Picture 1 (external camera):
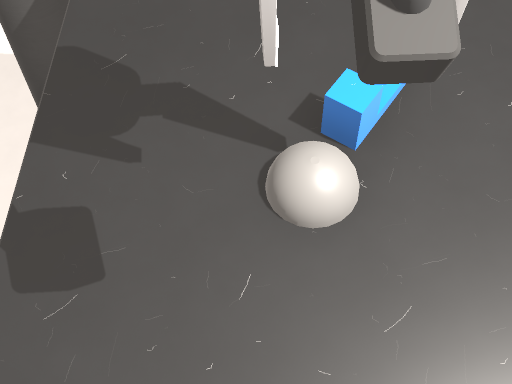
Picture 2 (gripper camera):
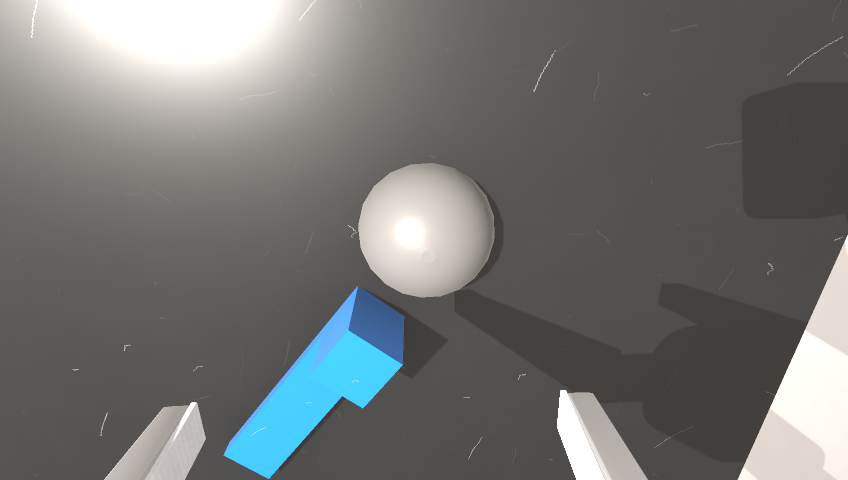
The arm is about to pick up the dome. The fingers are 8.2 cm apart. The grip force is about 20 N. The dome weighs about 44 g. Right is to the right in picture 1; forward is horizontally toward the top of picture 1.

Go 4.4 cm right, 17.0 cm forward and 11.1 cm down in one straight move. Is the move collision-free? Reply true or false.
true
